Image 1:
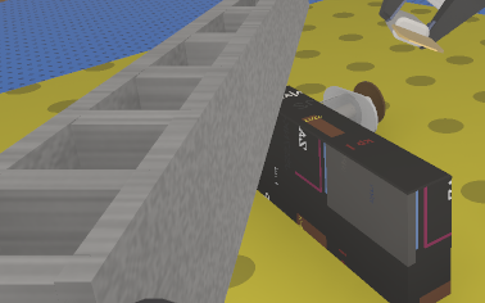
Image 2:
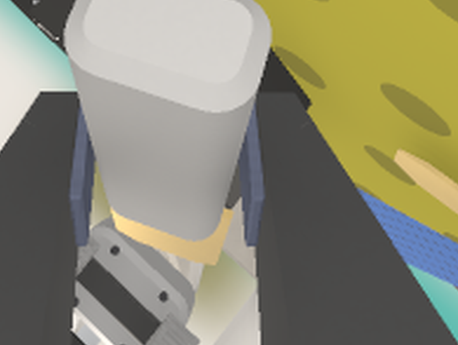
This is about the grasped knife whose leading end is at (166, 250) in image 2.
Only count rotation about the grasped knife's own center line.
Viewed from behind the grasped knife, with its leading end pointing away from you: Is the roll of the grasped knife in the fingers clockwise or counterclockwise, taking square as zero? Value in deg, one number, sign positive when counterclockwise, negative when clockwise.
-18
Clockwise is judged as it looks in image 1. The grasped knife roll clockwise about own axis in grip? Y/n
no
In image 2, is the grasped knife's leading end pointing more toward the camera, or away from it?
away
